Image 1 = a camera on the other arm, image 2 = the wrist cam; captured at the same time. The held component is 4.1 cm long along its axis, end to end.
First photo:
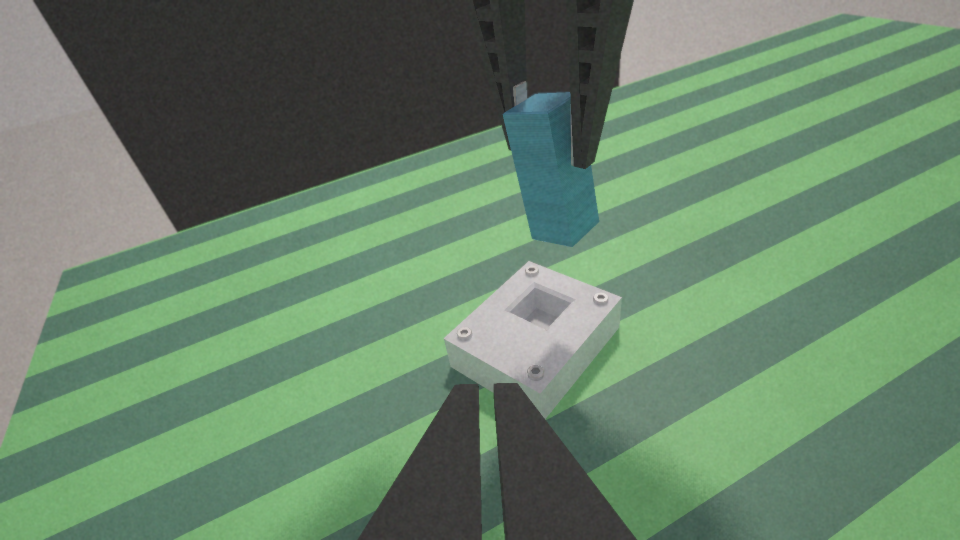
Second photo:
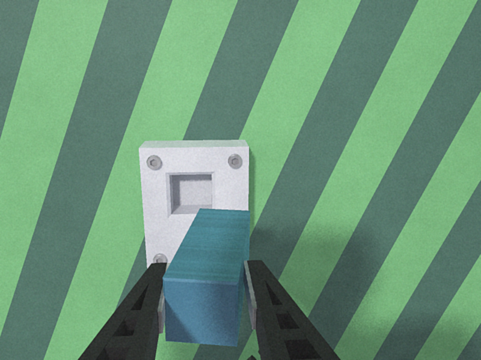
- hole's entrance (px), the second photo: (191, 195)
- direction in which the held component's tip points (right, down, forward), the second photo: [0.08, -0.28, 0.96]
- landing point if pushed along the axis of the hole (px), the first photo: (567, 316)
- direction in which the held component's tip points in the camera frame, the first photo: [0.26, 0.81, 0.52]
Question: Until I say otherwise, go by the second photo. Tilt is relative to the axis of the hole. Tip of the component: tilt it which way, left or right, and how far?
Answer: 9.8° to the left
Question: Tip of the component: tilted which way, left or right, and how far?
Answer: 9.8° to the right
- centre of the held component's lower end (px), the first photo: (565, 231)
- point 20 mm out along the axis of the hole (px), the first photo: (537, 263)
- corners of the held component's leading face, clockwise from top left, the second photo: (201, 209), (248, 211), (247, 254), (202, 251)
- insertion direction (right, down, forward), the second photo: [-0.09, -0.27, 0.96]
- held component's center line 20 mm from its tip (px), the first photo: (554, 173)
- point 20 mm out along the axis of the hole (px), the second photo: (188, 213)
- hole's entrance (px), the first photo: (540, 305)
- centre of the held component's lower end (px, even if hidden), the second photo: (224, 232)
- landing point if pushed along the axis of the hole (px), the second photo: (220, 194)
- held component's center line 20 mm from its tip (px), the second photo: (215, 264)
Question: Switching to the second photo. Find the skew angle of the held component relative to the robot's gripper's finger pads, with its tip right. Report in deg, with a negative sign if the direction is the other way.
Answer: 9.8
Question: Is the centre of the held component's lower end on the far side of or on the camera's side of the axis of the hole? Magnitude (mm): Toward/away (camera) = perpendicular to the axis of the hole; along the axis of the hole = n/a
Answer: 0.5 mm to the camera's side
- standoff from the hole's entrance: 37.3 mm
